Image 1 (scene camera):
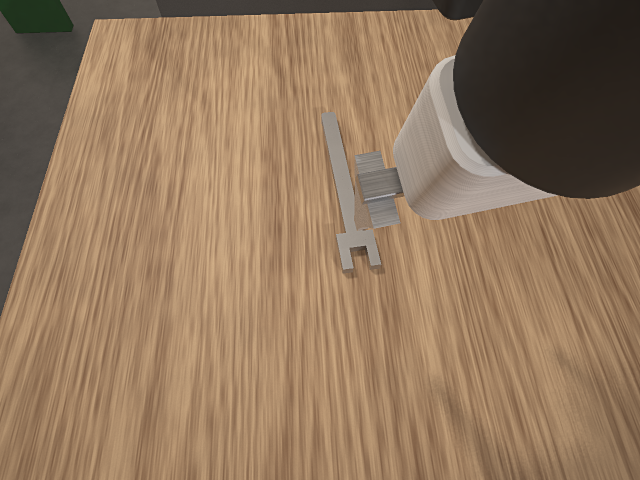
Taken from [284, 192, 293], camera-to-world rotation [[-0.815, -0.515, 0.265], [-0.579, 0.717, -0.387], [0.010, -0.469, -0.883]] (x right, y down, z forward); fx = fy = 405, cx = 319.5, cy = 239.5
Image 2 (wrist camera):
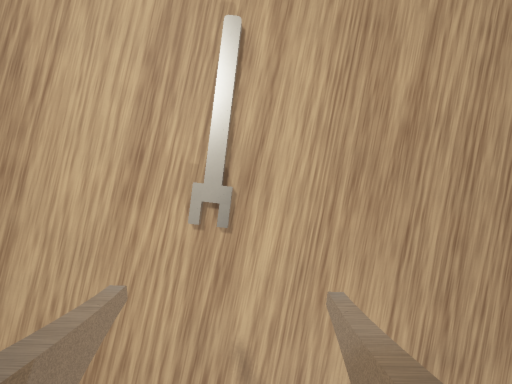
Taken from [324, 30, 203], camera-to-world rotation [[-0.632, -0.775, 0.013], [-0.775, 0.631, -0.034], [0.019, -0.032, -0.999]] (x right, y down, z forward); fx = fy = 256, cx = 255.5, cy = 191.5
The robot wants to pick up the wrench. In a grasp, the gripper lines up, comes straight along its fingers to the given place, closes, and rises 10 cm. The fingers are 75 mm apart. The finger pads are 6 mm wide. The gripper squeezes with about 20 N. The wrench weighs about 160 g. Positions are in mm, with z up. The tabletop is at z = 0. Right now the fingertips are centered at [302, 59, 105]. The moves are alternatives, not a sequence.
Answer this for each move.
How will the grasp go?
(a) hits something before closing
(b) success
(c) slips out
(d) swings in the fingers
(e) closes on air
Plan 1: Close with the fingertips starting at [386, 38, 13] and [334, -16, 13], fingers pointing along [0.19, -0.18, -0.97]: e
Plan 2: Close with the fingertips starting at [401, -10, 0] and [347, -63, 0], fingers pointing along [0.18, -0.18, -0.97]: a
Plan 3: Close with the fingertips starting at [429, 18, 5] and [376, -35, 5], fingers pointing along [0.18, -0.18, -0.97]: b
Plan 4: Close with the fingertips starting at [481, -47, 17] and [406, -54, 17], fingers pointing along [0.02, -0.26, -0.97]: e
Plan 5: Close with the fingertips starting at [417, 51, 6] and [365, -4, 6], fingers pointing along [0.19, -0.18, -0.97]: b
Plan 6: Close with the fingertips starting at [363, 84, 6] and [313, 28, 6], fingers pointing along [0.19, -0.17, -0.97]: b
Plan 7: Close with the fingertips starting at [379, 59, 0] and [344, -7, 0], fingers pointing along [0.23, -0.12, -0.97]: a
